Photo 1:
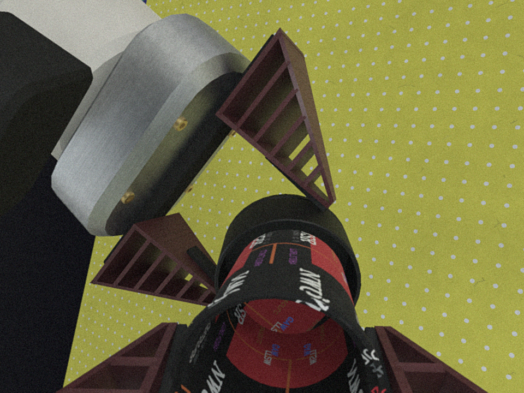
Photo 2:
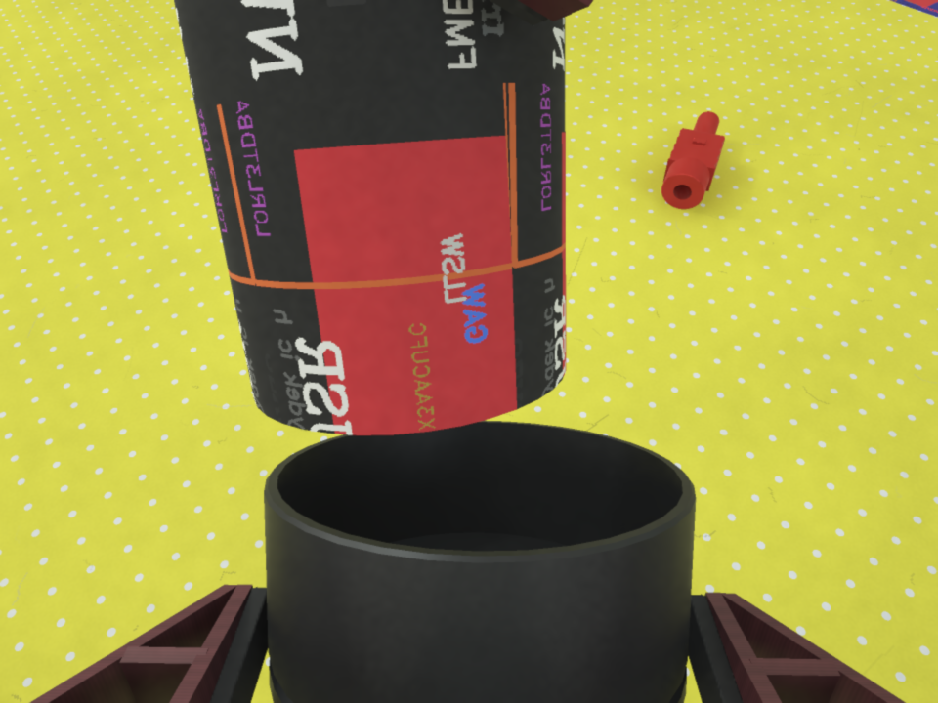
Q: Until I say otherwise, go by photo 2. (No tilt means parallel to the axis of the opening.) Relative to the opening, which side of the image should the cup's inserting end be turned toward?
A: Left
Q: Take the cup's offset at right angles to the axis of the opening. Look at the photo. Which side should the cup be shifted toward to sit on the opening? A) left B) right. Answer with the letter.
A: B
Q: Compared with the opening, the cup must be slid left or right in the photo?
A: Right
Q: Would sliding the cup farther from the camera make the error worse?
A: No
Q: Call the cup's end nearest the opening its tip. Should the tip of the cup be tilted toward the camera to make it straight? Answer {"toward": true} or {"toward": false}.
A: {"toward": true}
